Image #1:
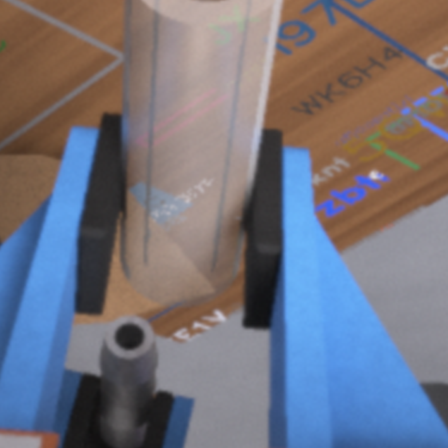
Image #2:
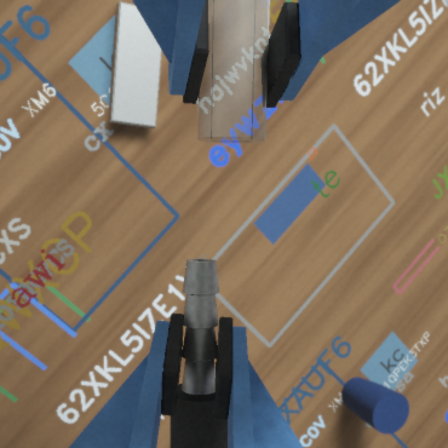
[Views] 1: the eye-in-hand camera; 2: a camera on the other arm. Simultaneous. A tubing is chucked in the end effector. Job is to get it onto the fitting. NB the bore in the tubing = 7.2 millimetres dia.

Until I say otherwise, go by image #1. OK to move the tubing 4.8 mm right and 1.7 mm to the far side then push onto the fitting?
Not yet. That move goes the wrong way. Shift the tubing 4.8 mm left and 1.7 mm to the far side. Then guide it straight on.
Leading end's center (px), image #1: [180, 255]
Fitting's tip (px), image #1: [129, 336]
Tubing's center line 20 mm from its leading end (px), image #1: [190, 137]
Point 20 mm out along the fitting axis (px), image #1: [132, 244]
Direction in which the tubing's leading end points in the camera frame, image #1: [-0.11, 0.62, 0.78]
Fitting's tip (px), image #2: [201, 260]
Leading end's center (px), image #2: [231, 141]
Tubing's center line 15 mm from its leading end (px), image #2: [233, 50]
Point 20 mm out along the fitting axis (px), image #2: [202, 147]
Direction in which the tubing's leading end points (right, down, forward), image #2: [-0.02, 0.98, 0.18]
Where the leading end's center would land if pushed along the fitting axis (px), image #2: [228, 261]
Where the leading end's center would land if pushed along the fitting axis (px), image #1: [171, 352]
